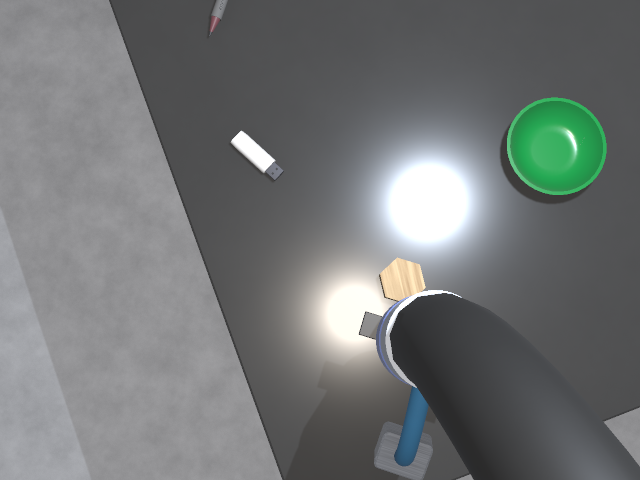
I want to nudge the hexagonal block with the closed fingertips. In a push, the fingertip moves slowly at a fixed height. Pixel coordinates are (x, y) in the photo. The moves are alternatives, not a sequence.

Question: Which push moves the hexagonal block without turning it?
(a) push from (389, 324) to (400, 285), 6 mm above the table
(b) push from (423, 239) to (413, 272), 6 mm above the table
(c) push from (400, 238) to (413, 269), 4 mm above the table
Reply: (a)
